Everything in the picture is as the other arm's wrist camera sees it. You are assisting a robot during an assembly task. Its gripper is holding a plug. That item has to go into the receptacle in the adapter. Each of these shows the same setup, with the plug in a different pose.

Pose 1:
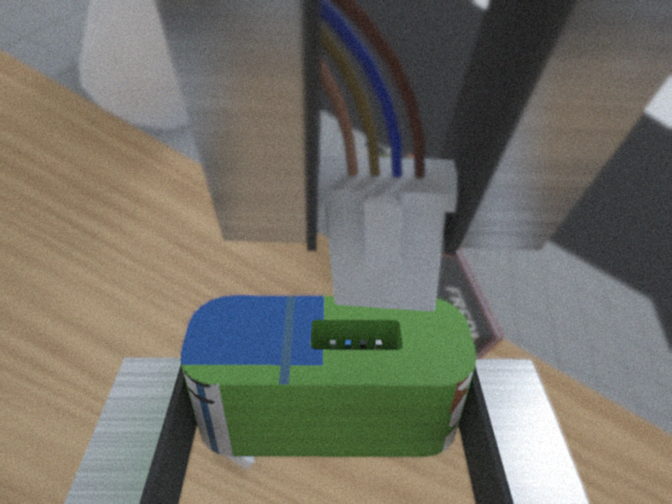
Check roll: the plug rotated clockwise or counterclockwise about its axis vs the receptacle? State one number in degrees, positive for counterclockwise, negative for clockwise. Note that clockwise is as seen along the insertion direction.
-8

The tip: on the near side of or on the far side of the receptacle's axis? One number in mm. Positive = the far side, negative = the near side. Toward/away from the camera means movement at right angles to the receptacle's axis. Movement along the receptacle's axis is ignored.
-3

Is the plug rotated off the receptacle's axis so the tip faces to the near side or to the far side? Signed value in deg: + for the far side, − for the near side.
6
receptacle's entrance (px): [356, 334]

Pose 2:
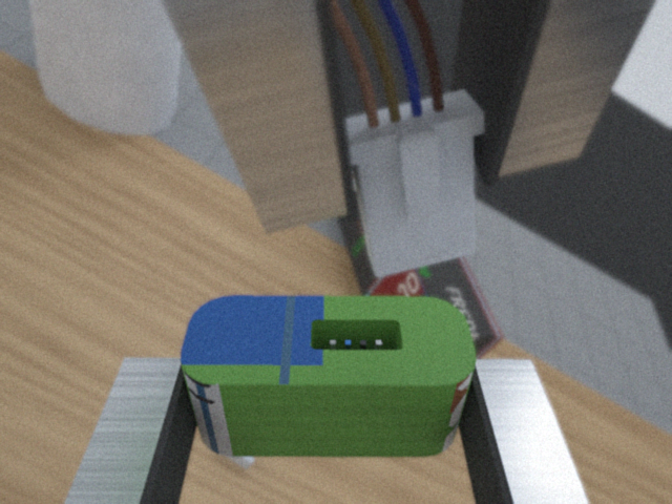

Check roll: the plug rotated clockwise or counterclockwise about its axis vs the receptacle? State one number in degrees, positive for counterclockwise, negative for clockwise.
9

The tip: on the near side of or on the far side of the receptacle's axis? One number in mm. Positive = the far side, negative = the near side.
-1

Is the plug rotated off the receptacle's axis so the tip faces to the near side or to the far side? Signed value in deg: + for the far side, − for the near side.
3
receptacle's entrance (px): [356, 334]

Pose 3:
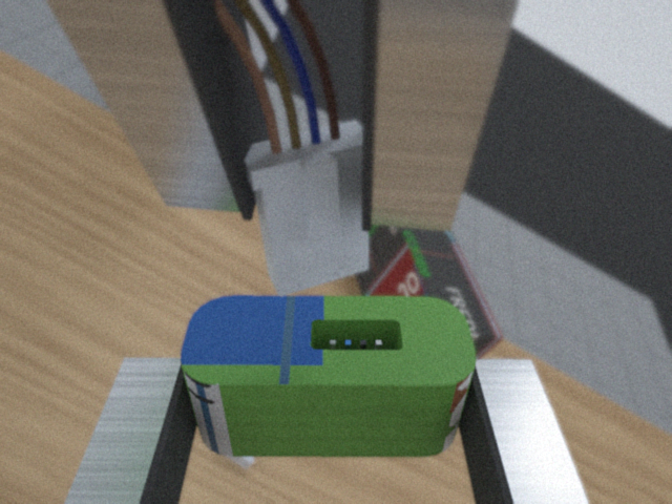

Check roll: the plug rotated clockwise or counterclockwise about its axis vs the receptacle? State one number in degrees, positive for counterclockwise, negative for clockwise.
22

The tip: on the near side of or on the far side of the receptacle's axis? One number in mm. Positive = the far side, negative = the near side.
0

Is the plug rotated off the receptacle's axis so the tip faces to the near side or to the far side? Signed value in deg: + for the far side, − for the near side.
0
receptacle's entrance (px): [356, 334]

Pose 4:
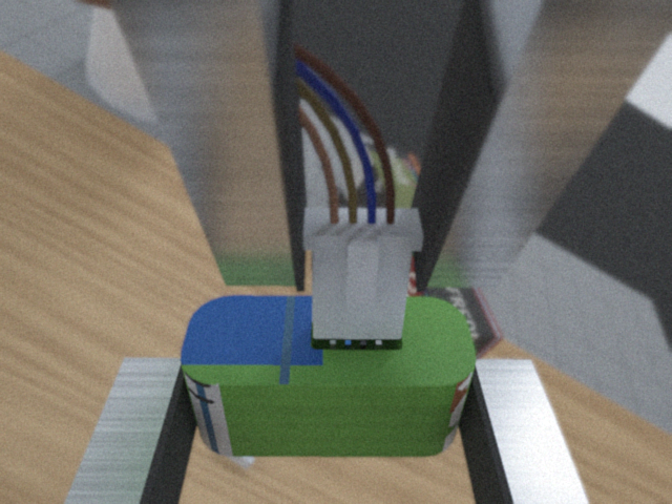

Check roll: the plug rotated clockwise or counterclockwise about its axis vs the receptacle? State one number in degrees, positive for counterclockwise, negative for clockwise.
0

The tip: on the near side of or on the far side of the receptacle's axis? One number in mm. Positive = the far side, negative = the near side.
0

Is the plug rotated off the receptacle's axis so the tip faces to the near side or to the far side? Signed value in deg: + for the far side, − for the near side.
0
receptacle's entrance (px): [356, 334]

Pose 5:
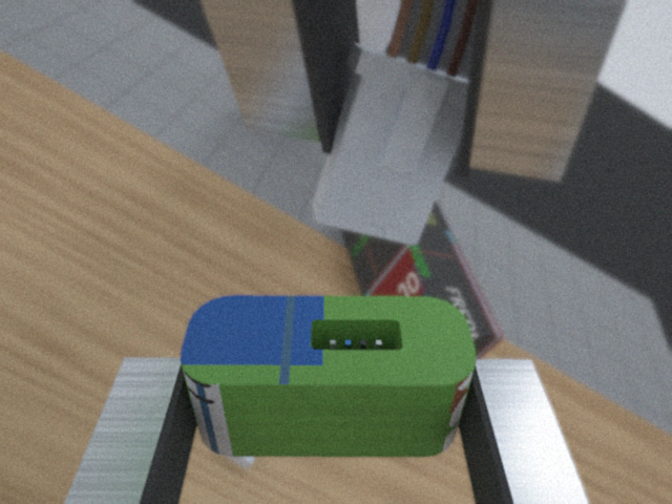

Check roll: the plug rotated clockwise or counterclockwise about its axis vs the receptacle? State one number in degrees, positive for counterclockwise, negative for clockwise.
5

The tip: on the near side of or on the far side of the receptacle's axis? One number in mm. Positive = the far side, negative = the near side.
-2

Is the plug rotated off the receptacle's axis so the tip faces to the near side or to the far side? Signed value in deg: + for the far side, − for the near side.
-15
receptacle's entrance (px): [356, 334]

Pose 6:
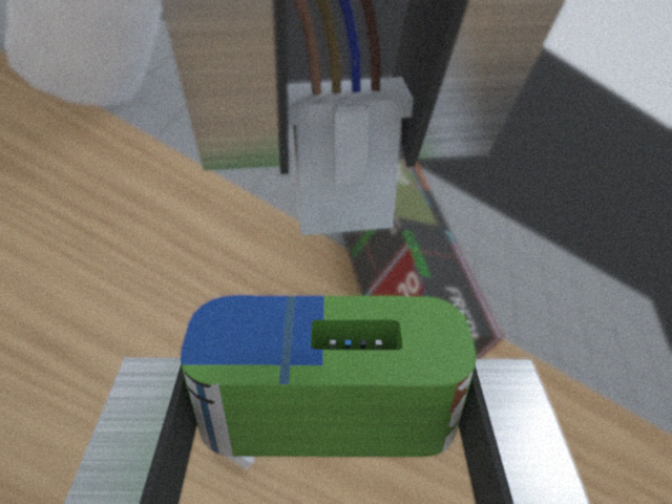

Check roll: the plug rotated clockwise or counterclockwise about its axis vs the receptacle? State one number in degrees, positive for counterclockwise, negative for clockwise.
7

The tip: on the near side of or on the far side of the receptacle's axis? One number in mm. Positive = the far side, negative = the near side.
6

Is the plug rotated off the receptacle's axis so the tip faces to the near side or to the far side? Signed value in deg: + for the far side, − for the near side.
2
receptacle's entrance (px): [356, 334]

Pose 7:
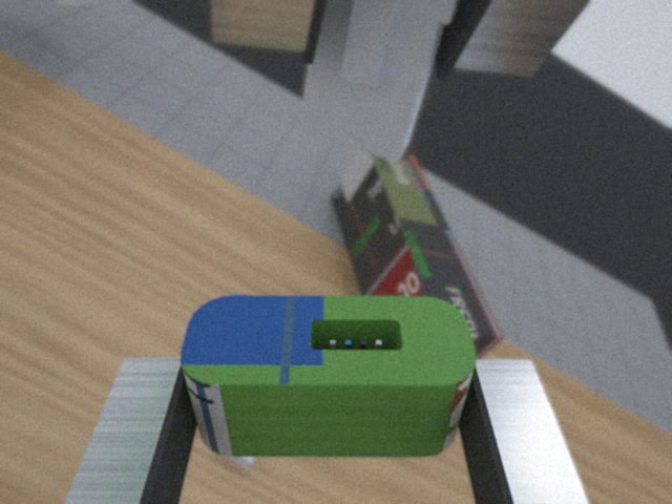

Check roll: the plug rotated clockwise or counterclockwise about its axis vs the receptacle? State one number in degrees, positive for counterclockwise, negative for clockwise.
-20

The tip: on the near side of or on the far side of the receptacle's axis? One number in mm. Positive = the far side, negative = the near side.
5

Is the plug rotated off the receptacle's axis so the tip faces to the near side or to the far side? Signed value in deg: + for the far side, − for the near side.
5
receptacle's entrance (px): [356, 334]

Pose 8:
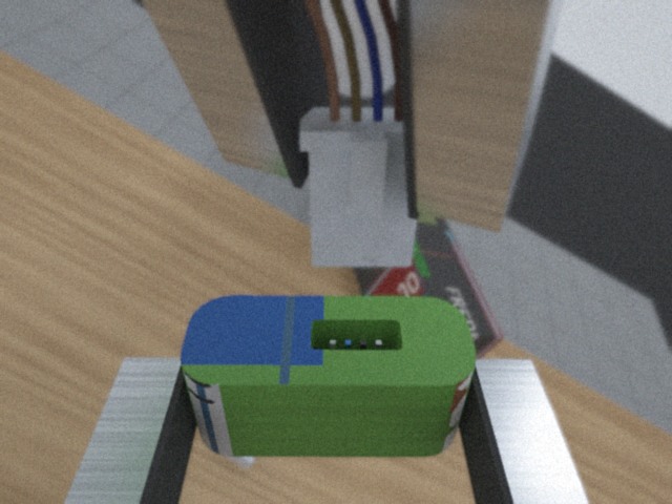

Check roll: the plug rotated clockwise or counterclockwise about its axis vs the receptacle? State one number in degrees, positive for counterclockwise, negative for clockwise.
0

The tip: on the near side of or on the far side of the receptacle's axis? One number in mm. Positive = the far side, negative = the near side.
0

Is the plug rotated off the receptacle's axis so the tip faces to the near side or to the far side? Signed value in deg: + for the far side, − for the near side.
0
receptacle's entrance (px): [356, 334]
